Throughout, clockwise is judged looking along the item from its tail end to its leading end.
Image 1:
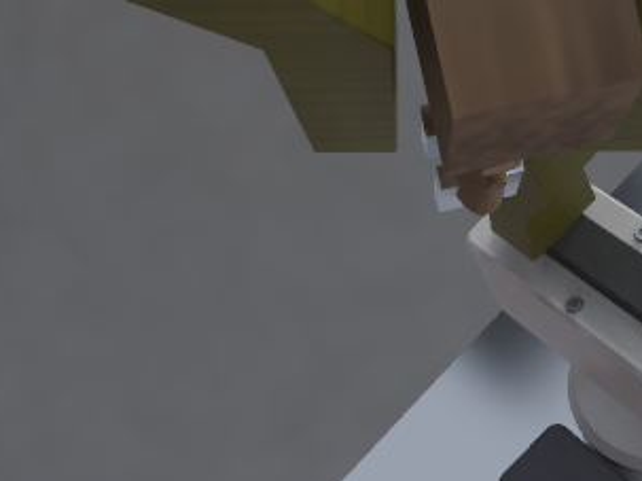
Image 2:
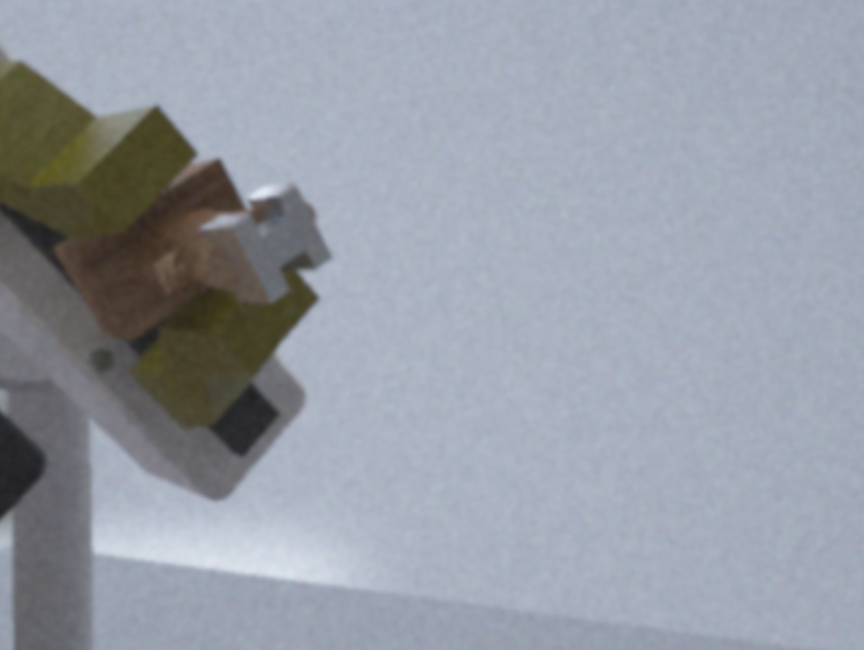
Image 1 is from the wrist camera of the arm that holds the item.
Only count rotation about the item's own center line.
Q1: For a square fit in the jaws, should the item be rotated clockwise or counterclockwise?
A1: Clockwise

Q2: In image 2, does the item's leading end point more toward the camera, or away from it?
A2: Toward
